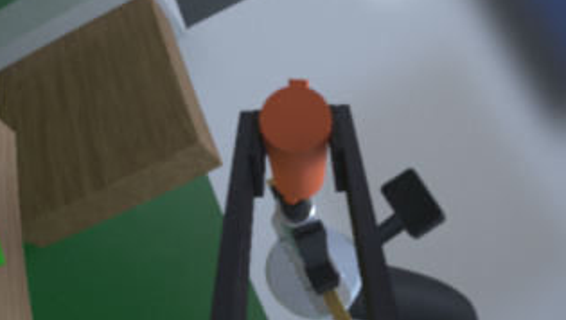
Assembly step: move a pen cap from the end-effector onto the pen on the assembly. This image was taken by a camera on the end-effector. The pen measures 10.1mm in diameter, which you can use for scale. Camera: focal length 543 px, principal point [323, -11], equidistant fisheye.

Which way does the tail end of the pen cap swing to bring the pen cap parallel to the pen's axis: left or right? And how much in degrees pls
2° left
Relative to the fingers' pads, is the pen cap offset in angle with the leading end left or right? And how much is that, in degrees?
1° left
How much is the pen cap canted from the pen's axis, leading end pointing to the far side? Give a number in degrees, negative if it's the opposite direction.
4
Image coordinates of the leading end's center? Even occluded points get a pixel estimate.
[298, 175]
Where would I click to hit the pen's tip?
[289, 189]
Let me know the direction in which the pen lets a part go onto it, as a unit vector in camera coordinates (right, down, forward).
[0.02, 0.60, 0.80]
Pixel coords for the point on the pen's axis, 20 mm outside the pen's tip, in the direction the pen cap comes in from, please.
[284, 170]
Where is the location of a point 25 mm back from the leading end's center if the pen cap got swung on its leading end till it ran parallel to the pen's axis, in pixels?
[292, 147]
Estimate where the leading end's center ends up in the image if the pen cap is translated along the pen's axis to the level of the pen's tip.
[300, 187]
